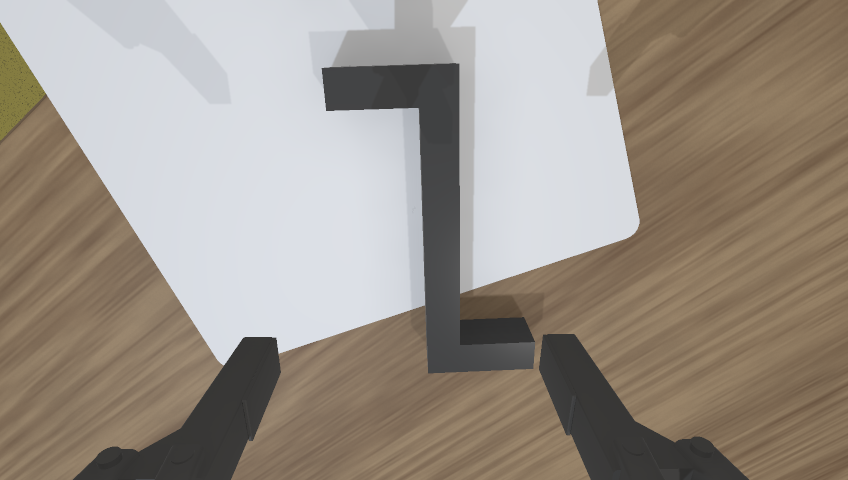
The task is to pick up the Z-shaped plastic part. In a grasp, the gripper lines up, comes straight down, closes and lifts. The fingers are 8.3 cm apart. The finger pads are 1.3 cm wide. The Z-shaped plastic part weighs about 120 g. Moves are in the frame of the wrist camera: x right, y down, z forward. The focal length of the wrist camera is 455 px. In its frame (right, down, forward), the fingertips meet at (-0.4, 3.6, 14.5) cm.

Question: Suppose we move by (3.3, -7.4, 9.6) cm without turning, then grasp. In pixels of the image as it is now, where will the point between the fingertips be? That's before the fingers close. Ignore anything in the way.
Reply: (478, 168)

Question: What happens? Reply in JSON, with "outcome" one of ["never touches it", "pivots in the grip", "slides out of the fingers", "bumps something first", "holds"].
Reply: {"outcome": "holds"}

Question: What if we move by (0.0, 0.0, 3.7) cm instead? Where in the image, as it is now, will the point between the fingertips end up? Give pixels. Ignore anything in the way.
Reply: (413, 330)
